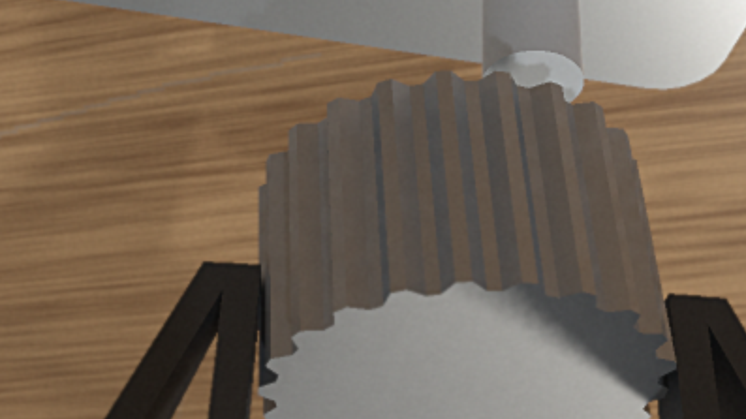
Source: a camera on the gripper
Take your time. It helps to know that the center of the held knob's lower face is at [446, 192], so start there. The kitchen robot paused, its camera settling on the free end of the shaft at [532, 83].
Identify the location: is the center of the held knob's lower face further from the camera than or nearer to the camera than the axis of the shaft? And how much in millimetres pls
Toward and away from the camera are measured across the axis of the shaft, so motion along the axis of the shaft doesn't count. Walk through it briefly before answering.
Leading end at [446, 192], shaft at [532, 83]
Gap along the axis ≈ 11.6 mm
Pushed straight on, it lands at [447, 73]
Its miss has a component of 11.3 px nearer to the camera
Scale that way ≈ 7.81 px/mm
Offset = 11.3 / 7.81 = 1.4 mm
Answer: 1.4 mm nearer
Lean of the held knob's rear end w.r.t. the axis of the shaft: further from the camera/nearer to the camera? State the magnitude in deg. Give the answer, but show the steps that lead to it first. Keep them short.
Leading end at [446, 192]
10 mm back along its center line: [457, 306]
If it were straight, that would be at [445, 307]
The difference has a component of 1.4 px nearer to the camera
At about 6.96 px/mm, that's 1.4 / 6.96 = 0.2 mm
Its rear end leans asin(0.2 / 10) = 1° that way, so its leading end points further from the camera
Answer: 1 degree nearer
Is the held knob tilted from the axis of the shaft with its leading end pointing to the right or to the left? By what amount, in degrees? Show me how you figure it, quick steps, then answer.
Leading end at [446, 192]
10 mm back along its center line: [457, 306]
If it were straight, that would be at [445, 307]
The difference has a component of 12.1 px to the right
At about 14.0 px/mm, that's 12.1 / 14.0 = 0.9 mm
Its rear end leans asin(0.9 / 10) = 5° that way, so its leading end points to the left
Answer: 5 degrees left
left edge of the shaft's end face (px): [482, 84]
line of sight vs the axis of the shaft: 51 degrees
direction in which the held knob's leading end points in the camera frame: [-0.02, -0.81, 0.59]
